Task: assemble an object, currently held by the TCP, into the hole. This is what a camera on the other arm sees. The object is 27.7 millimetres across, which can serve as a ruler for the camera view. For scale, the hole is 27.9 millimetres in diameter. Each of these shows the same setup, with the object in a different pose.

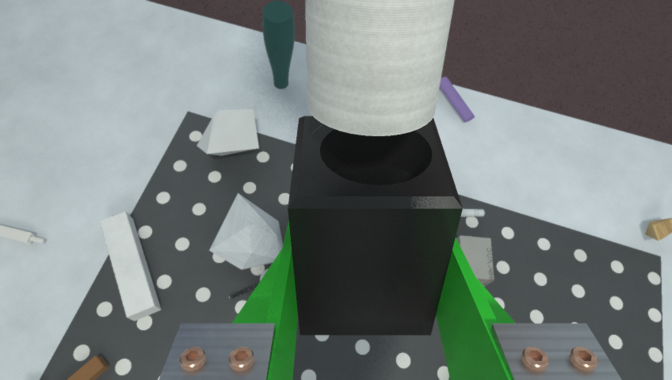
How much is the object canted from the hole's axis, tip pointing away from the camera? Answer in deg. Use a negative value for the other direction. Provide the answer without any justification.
-3

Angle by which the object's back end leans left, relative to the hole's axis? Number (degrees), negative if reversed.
-1

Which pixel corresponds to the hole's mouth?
(375, 149)

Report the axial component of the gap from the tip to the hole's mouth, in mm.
15.8

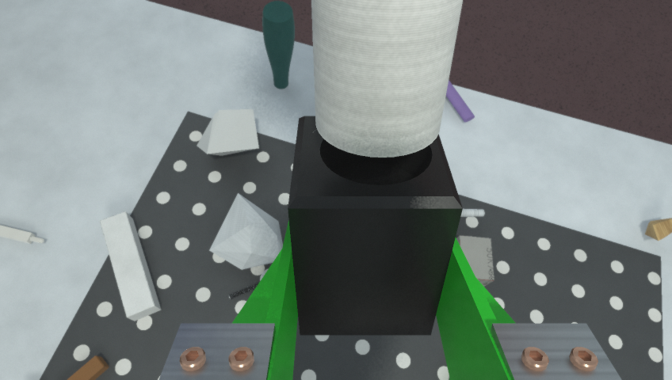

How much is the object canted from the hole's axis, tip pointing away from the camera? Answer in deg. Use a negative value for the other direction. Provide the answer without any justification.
0

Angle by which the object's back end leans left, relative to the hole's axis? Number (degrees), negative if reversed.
0

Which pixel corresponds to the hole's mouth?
(375, 149)

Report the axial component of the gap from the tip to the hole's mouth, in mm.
11.6

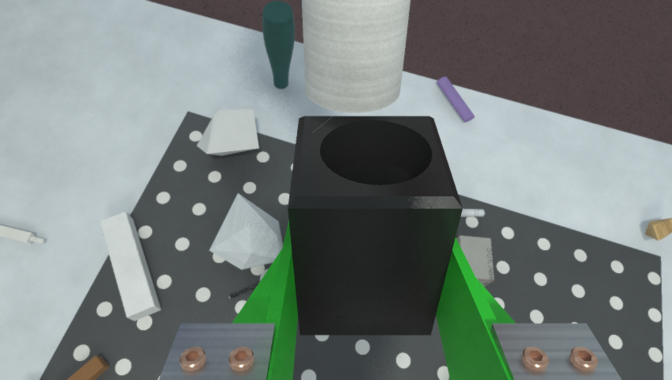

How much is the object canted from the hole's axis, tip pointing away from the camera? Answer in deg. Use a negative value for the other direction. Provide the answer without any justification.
0

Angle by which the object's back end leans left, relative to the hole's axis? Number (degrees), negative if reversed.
0

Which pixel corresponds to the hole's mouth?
(375, 149)

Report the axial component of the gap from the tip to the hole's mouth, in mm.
2.6

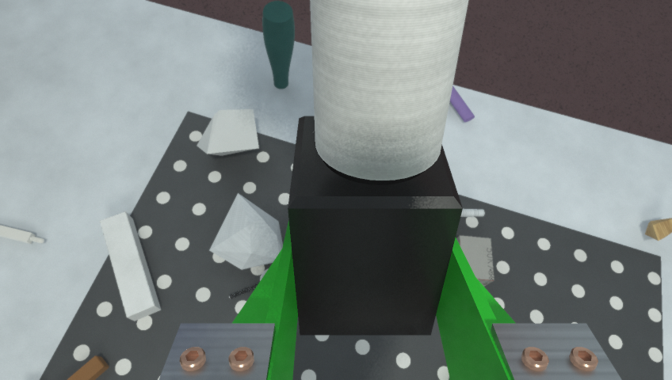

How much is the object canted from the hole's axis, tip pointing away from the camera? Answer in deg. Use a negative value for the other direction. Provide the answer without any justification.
0

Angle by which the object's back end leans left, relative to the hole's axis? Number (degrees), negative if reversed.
0

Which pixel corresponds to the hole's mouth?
(375, 149)

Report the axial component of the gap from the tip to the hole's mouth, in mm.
8.6

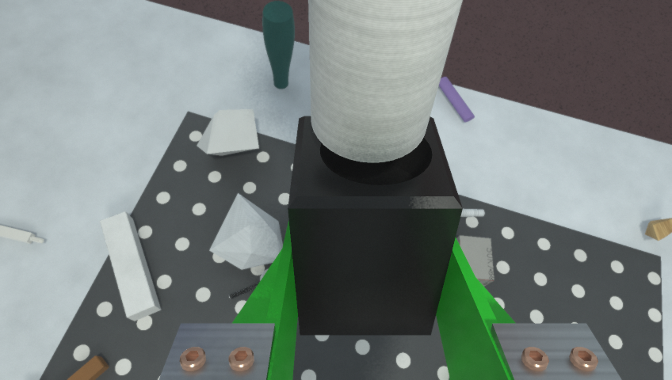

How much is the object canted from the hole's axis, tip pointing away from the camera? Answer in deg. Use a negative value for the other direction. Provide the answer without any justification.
13

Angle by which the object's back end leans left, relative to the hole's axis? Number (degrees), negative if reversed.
-3

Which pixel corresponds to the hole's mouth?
(375, 149)

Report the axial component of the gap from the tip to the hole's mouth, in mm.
8.5

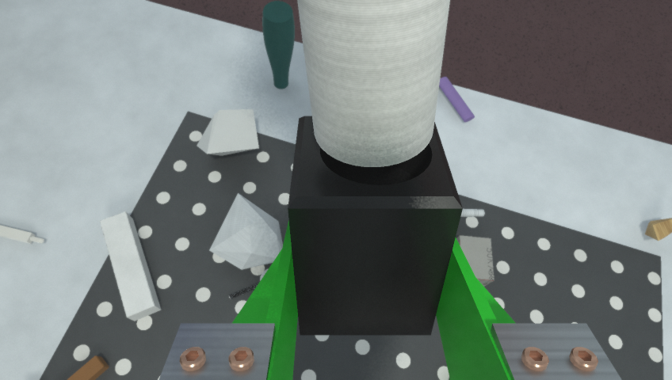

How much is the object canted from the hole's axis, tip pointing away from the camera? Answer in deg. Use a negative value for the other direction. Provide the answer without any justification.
7

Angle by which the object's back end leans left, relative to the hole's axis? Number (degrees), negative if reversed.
3

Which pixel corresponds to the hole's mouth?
(375, 149)

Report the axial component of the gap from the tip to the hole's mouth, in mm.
8.6
